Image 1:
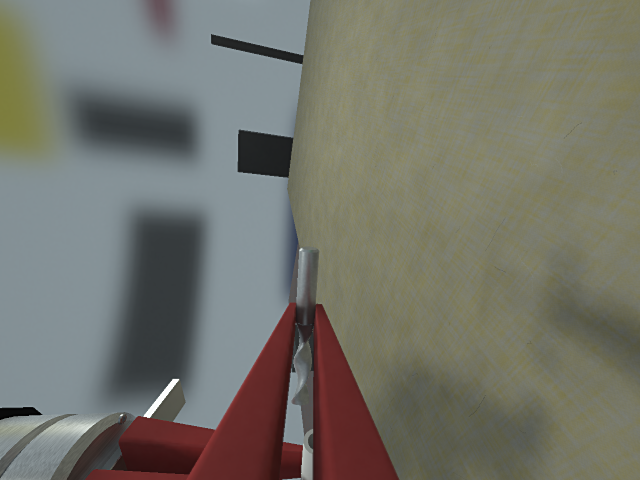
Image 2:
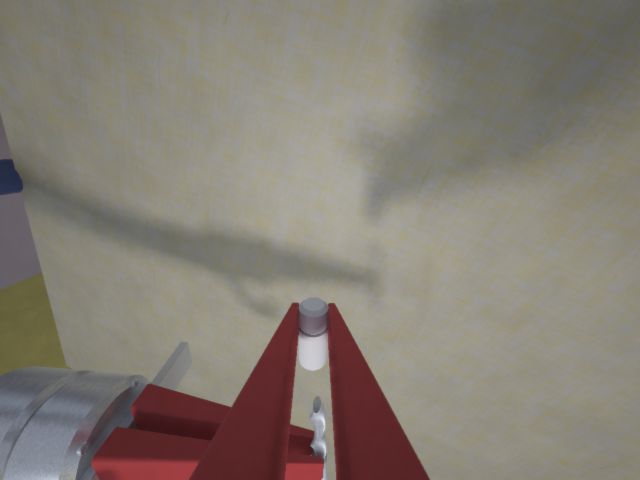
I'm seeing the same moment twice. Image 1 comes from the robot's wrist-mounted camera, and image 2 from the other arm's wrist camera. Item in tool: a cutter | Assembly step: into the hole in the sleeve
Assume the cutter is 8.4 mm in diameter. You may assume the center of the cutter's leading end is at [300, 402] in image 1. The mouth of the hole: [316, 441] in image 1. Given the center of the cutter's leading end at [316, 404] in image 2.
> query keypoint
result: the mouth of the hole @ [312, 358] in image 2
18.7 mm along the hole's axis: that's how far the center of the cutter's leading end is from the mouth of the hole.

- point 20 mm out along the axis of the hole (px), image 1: [319, 406]
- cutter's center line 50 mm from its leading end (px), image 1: [306, 300]
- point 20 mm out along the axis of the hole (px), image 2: [312, 388]
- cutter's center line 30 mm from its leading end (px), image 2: [318, 443]
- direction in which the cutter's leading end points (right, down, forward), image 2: [-0.03, -0.92, -0.39]
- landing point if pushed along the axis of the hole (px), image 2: [317, 376]
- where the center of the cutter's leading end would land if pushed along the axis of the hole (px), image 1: [298, 434]
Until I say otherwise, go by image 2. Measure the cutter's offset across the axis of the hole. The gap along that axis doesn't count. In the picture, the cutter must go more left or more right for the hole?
More left
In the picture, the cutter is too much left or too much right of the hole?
Too much right
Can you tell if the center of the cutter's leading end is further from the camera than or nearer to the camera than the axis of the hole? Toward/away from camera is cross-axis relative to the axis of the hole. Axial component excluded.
nearer
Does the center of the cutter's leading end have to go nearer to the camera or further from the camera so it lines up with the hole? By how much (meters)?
further, 0.009 m
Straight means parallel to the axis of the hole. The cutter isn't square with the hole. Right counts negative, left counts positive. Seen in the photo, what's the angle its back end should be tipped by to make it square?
3°
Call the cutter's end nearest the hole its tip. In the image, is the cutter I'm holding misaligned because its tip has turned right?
No
